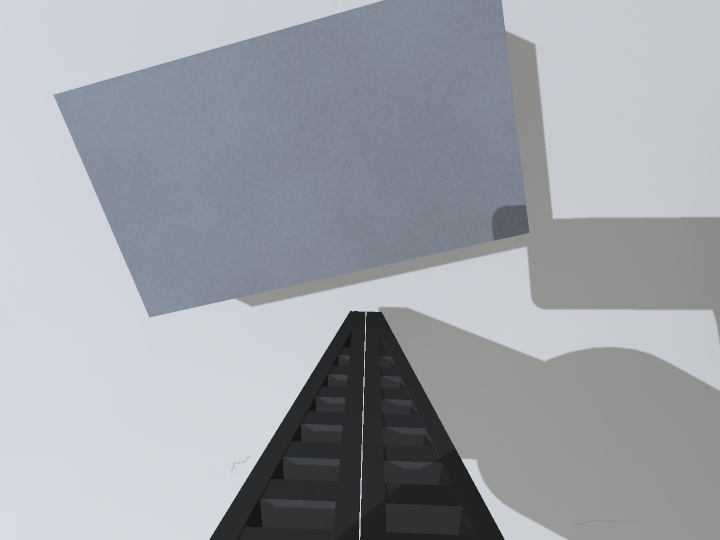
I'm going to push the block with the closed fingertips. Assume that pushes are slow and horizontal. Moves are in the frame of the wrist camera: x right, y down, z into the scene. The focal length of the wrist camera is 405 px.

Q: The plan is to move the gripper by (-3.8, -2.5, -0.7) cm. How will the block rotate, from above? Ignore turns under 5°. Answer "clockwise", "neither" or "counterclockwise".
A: clockwise

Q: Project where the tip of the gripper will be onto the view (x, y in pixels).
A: (206, 244)
